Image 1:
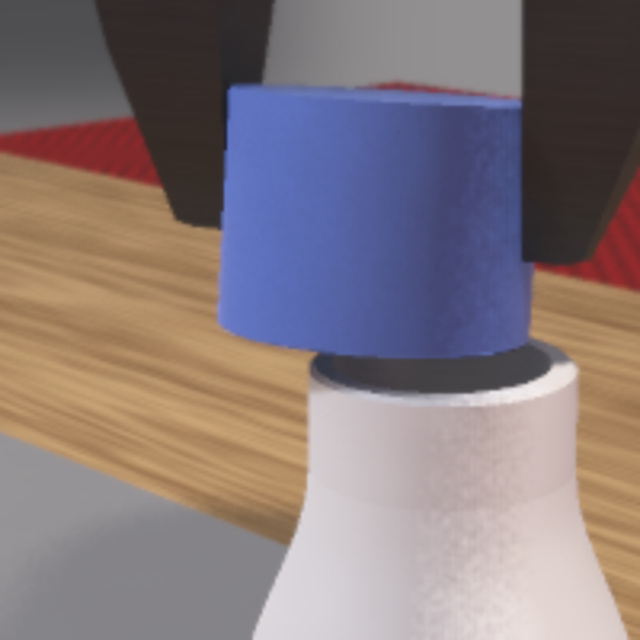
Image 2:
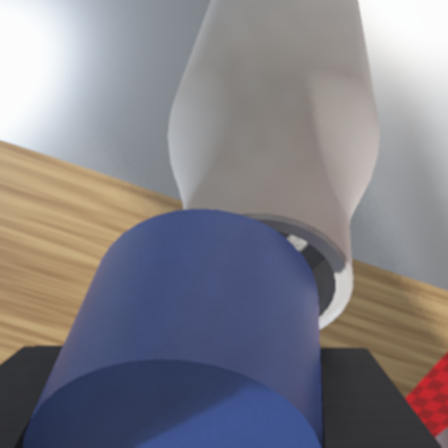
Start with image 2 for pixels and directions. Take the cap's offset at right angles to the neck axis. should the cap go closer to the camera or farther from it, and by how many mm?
closer to the camera, 1.6 mm
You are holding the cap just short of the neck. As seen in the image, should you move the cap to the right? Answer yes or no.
Yes
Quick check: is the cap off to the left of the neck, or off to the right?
It's off to the left.
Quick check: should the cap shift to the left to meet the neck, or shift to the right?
It should shift to the right.
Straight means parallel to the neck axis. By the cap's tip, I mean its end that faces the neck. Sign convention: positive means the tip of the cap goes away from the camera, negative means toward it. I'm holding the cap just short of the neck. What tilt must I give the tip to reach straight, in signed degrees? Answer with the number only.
-6.6
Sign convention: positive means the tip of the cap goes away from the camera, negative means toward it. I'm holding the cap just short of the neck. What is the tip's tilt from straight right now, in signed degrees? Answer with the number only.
6.6
